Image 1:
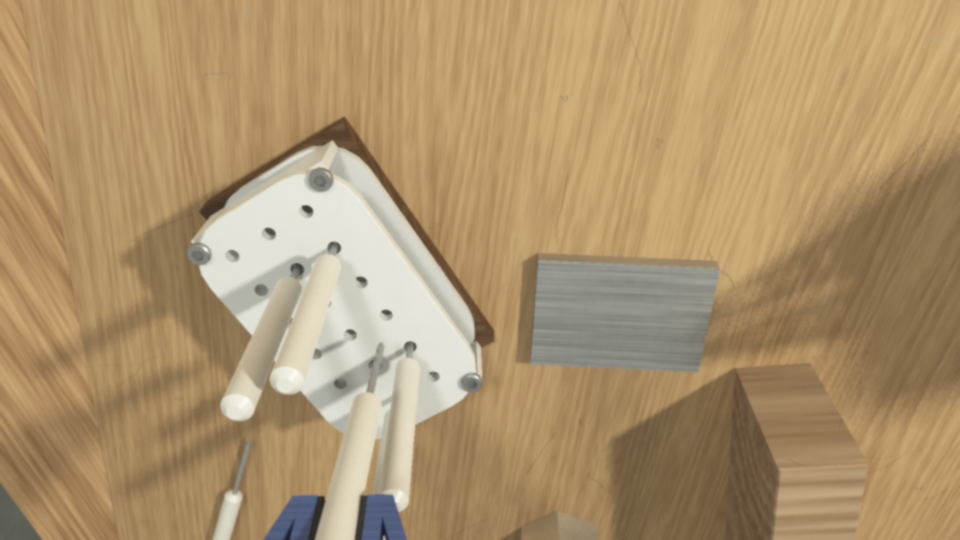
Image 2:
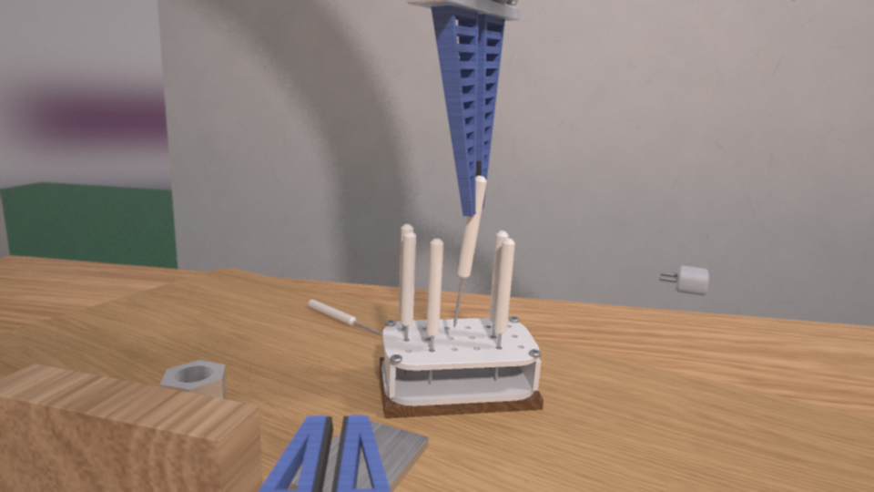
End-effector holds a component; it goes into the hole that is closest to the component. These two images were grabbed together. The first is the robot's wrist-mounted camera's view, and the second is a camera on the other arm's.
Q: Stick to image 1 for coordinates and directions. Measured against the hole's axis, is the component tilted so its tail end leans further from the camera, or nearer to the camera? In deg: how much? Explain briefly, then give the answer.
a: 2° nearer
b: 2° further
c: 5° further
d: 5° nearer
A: If it were straight, the component would be seen about 33° from end-on
It's seen about 28° from end-on
Its tail end leans 33 - 28 = 5° nearer to the camera, so its leading end points further from the camera
Final answer: d
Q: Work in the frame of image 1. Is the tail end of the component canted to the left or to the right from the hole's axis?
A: Left
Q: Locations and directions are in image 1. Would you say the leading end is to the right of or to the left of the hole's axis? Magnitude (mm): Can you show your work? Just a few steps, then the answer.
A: Leading end at x=382, y=341, hole at x=386, y=315
Gap along the axis ≈ 13.4 mm
Pushed straight in, it lands at x=386, y=318
Its miss has a component of 0.6 px to the right
Scale that way ≈ 3.28 px/mm
Offset = 0.6 / 3.28 = 0.2 mm
Final answer: 0.2 mm right
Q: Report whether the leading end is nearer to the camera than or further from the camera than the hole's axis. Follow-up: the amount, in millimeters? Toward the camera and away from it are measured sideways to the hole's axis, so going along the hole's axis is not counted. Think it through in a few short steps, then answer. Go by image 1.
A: Image 1: leading end at x=382, y=341, hole at x=386, y=315
Image 2: leading end at x=454, y=328, hole at x=454, y=349
Let g be the gap along the axis, d the offset away from image 1's camera, and s the offset to the right in image 1
s ≈ 0.2 mm
In image 1 it looks 7.7 mm out along the axis: 0.52 g + 0.86 d = 7.7
In image 2 it looks 11.8 mm out along the axis: 0.87 g + 0.25 d - 0.42 s = 11.8
Solving: g = 13.4 mm, d = 0.8 mm
Final answer: 0.8 mm further
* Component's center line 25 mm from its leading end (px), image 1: x=371, y=385
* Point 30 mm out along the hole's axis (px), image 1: x=376, y=372
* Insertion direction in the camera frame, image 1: [-0.02, -0.45, 0.89]
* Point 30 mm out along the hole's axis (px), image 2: x=457, y=302
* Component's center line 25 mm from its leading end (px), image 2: x=460, y=289
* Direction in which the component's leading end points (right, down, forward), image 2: [-0.15, 0.93, 0.34]
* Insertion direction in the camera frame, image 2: [-0.05, 0.95, 0.31]
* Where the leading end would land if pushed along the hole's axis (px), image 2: x=452, y=349
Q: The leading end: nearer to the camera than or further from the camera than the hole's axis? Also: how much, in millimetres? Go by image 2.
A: 0.4 mm further
